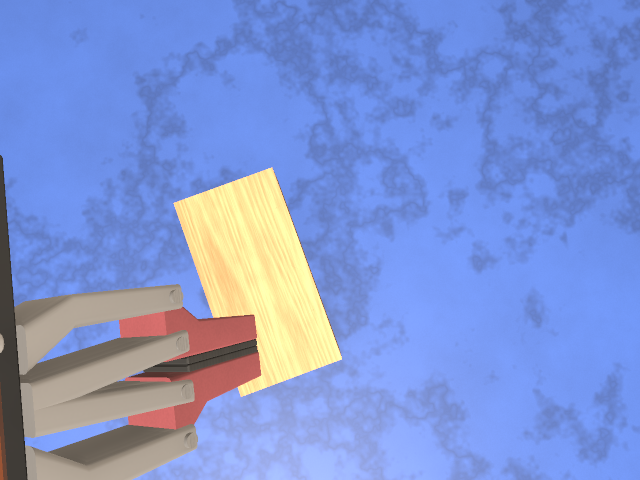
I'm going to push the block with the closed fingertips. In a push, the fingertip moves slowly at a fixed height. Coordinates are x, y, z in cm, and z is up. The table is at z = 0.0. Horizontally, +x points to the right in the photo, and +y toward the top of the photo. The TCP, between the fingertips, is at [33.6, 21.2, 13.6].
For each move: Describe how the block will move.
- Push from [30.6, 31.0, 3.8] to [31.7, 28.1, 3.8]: It slides along with almost no turn.
